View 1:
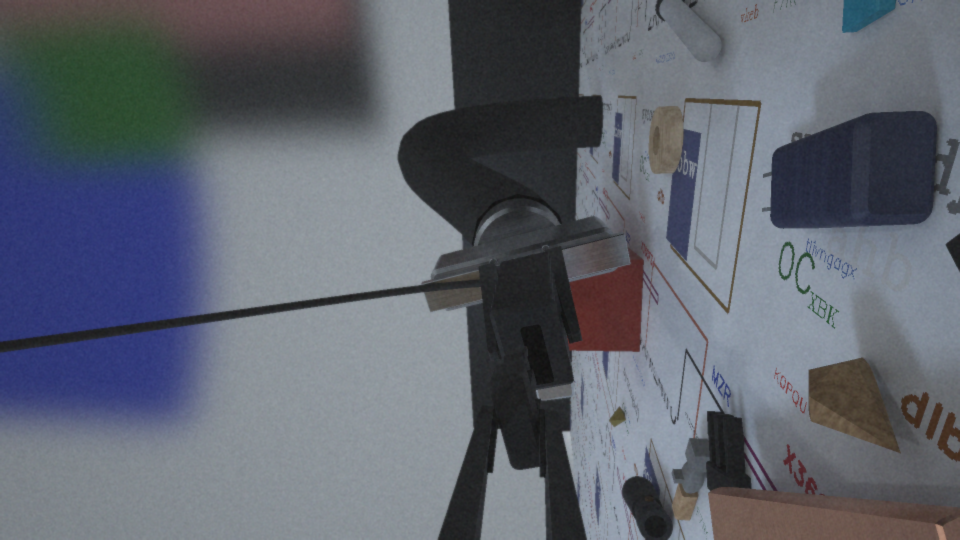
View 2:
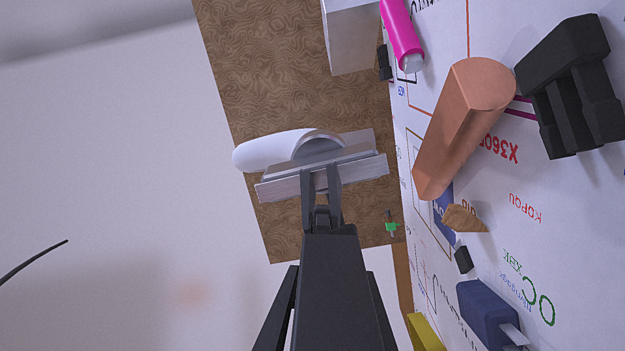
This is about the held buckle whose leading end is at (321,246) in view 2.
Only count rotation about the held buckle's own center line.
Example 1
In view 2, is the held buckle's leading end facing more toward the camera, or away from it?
Toward
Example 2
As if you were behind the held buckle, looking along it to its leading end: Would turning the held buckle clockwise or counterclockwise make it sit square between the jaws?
Clockwise
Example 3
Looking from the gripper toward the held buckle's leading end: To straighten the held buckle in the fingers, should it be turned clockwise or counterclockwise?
Clockwise
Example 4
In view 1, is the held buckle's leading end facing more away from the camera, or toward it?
Away
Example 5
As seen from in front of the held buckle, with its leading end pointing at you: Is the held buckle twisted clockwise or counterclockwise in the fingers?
Clockwise
